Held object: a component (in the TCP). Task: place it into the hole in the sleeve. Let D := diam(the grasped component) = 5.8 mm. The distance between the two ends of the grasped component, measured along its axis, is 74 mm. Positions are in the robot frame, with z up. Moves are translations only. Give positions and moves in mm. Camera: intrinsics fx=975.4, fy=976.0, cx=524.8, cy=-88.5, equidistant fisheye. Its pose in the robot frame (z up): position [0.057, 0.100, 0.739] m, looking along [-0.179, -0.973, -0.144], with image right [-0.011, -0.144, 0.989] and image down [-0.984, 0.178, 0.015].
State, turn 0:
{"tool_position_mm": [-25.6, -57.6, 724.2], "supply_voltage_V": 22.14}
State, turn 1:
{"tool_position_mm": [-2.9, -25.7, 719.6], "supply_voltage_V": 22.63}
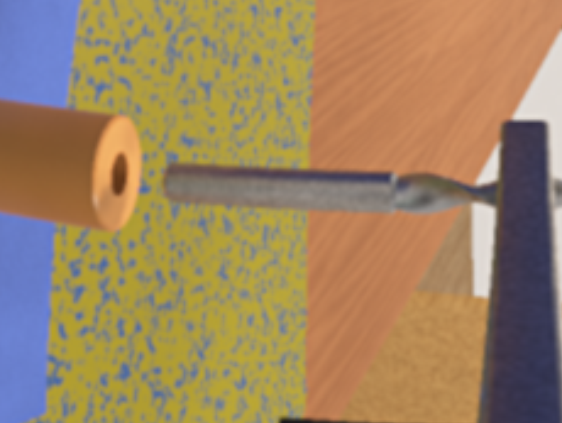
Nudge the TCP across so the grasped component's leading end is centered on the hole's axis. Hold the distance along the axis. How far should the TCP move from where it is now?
[1.0, 1.6, 0.3]

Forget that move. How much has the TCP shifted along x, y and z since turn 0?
[22.7, 31.9, -4.6]

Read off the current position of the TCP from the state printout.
[-2.9, -25.7, 719.6]
